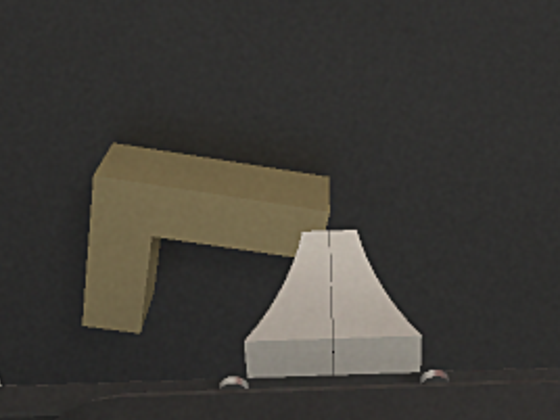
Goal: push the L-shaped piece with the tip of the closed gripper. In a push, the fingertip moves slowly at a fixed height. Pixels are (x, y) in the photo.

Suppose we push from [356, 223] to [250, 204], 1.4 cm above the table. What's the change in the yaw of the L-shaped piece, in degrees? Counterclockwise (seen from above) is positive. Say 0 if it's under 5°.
12
